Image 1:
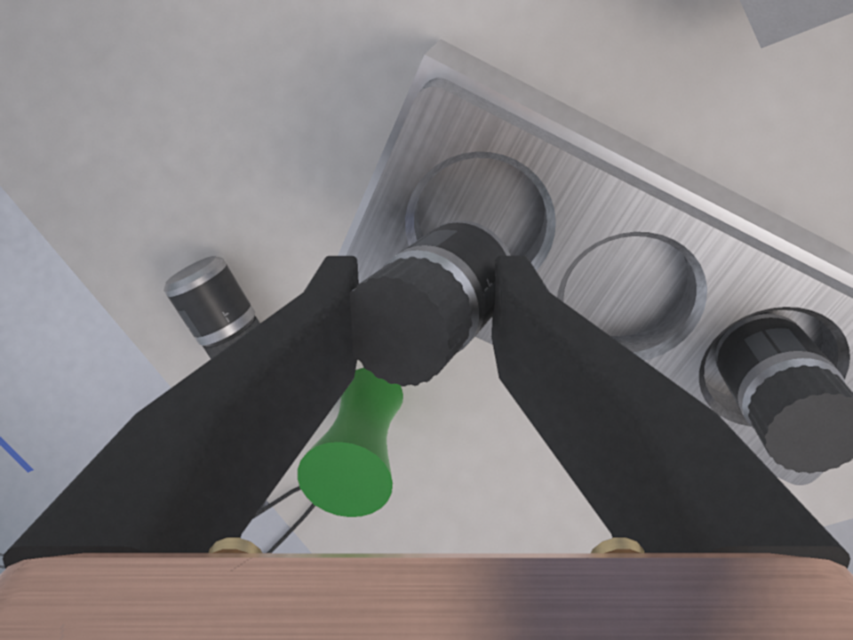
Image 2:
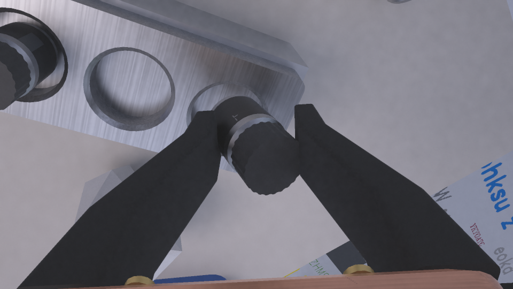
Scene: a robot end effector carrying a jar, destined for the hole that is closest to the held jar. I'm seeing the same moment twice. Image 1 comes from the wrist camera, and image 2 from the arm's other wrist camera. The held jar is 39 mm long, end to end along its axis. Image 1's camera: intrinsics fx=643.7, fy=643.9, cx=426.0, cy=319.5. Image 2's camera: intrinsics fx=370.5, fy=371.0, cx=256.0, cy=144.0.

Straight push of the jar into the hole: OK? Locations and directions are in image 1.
No. Tilt the jar's rear end 19° to the right, pivoting on its leading end. Shift the jar 6.0 mm nearer to the camera. Then slide it straight in.
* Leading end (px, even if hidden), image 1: x=468, y=267
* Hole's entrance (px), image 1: x=479, y=227
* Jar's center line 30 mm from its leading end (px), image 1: x=415, y=314
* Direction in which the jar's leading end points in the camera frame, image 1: [0.41, -0.39, 0.83]
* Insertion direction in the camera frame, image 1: [0.10, -0.46, 0.88]
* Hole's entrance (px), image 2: x=228, y=120
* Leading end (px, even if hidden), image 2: x=232, y=119
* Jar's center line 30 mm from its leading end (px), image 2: x=263, y=153
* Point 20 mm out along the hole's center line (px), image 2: x=230, y=141
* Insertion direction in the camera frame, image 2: [-0.10, -0.48, 0.87]
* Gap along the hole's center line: 12.1 mm
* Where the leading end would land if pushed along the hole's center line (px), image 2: x=231, y=108
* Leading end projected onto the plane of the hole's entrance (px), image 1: x=470, y=248
